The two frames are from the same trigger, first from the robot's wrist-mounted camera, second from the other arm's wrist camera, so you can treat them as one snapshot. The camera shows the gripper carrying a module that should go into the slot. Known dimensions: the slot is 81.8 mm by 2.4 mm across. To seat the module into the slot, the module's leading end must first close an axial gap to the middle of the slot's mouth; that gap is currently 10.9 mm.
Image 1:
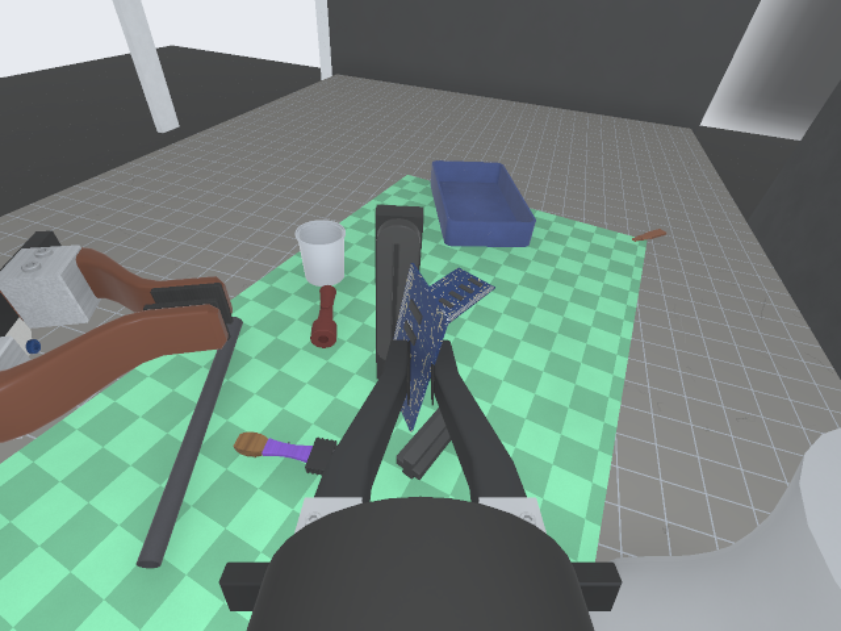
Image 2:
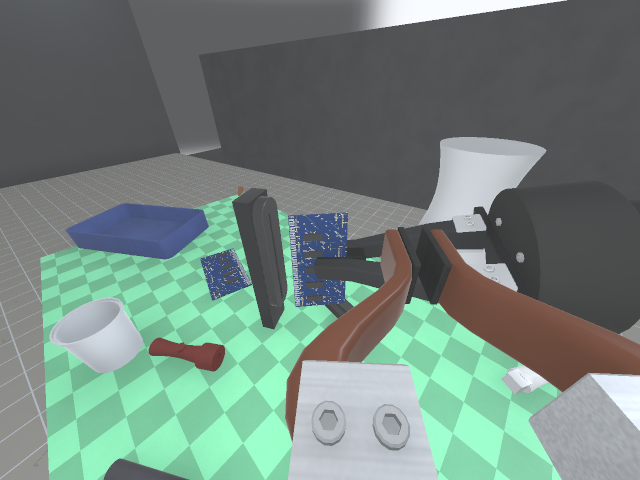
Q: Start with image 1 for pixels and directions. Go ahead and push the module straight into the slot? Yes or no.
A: No. Swing the module's tail end 22° left, pivoting on its leading end. Turn it 9° counterclockwise, as seen from its tail end. Move the module 2 mm left and 3 mm to the near side. Then push it straight in.
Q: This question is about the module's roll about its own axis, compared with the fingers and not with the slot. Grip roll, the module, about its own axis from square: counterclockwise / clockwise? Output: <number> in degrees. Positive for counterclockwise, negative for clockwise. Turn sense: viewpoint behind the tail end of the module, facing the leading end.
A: -13
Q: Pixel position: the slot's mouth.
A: (394, 307)
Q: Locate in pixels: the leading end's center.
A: (397, 324)
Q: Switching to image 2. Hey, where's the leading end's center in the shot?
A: (292, 265)
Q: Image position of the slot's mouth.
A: (277, 261)
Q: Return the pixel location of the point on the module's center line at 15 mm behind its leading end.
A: (311, 264)
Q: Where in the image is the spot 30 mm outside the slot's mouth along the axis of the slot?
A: (314, 268)
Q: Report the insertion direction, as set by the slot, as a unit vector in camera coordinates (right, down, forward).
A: [-0.96, -0.14, 0.23]
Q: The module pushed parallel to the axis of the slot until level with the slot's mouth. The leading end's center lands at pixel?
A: (279, 263)
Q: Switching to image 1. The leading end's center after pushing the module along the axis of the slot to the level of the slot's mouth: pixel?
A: (398, 311)
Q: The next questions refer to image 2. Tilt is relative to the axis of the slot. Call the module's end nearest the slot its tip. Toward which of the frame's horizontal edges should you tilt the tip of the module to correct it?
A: Toward the top edge
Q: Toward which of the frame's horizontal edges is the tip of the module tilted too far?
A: Toward the bottom edge
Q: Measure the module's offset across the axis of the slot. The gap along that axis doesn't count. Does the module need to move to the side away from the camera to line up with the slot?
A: No
